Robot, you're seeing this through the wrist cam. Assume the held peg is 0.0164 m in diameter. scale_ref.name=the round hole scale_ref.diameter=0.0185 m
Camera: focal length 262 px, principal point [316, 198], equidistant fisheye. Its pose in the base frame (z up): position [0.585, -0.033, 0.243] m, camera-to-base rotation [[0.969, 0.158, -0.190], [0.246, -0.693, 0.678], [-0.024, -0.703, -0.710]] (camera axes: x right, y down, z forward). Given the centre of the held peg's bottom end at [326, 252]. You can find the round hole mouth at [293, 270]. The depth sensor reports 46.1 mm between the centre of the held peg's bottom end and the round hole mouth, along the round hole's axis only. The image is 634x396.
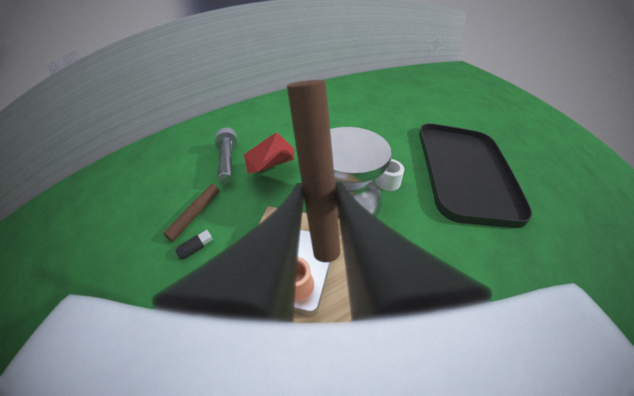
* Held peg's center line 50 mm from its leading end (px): [318, 179]
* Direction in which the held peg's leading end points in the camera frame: [0.11, 0.84, 0.54]
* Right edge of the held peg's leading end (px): [340, 250]
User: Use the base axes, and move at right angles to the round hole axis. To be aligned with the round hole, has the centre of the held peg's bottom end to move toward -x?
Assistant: Yes
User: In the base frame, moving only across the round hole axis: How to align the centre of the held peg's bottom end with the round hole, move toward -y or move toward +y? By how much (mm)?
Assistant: +y, 6 mm
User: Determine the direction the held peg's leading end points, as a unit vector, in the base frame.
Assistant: [0.13, -0.19, -0.97]
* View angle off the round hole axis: 29 degrees
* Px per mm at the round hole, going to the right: 1.3
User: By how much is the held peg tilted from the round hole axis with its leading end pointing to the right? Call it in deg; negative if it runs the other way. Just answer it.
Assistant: 3
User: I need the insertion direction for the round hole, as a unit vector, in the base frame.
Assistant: [0.00, 0.00, -1.00]
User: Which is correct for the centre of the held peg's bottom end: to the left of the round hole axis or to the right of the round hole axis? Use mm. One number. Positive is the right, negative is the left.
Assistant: 24
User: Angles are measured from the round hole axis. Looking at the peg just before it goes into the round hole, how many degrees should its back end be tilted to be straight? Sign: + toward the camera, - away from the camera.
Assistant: +13°
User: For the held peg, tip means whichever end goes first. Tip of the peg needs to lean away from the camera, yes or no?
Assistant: Yes
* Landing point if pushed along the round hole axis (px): [326, 285]
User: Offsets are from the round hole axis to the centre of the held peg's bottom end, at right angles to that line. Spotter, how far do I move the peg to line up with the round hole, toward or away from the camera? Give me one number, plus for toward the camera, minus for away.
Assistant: -16 mm
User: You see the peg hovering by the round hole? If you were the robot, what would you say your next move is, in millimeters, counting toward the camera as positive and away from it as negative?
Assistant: -16 mm
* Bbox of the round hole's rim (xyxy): [281, 260, 305, 281]
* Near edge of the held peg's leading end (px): [328, 262]
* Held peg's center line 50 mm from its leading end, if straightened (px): [327, 192]
